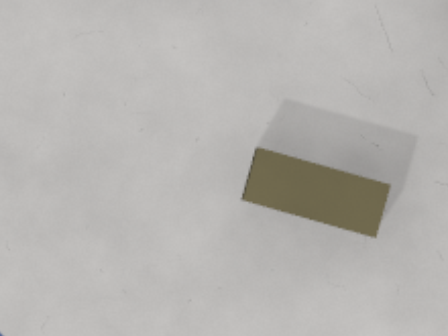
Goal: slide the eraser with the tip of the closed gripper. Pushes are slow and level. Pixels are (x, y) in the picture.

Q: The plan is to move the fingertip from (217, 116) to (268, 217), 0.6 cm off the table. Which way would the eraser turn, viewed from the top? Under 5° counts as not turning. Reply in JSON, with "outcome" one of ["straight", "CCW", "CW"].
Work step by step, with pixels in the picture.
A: In the picture, it goes mostly down.
The center of mass is at (315, 192).
The push's line passes left of the center of mass.
Pushing down, left of the center of mass, turns it counterclockwise.
Answer: {"outcome": "CCW"}
